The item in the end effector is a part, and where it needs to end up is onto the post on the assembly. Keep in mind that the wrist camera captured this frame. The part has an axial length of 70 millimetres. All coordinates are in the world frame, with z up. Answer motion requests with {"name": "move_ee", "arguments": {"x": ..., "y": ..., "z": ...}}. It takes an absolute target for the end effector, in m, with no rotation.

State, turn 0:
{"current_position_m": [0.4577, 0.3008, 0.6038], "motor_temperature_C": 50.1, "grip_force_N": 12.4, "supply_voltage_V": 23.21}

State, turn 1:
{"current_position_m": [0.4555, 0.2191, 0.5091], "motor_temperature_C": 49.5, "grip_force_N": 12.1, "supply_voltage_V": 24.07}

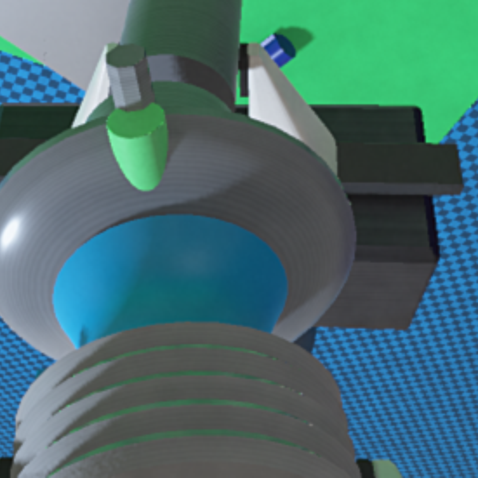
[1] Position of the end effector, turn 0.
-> [0.4577, 0.3008, 0.6038]
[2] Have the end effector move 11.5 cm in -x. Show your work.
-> Now at [0.4555, 0.2191, 0.5091]
Move by [-0.1150, 0.0000, 0.0000]
x: 0.4555 - 0.1150 = 0.3405
y: 0.2191 + 0.0000 = 0.2191
z: 0.5091 + 0.0000 = 0.5091
Final answer: {"name": "move_ee", "arguments": {"x": 0.3405, "y": 0.2191, "z": 0.5091}}
